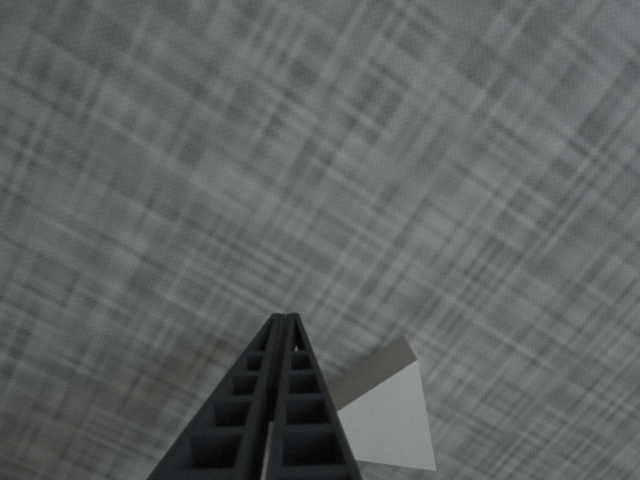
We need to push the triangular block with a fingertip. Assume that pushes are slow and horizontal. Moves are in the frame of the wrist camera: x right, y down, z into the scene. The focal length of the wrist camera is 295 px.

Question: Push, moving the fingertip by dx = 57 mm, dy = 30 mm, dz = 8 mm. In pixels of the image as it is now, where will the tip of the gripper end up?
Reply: (432, 396)

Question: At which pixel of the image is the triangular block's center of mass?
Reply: (373, 411)

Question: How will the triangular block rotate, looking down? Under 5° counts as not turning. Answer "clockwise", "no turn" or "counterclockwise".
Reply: clockwise
